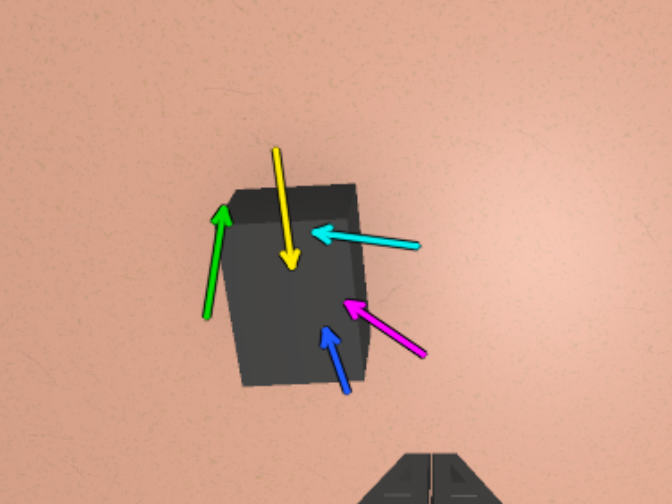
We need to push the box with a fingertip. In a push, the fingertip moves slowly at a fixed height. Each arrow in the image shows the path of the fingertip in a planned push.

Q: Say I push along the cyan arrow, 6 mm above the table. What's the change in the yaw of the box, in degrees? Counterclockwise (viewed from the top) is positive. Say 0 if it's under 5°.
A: 38
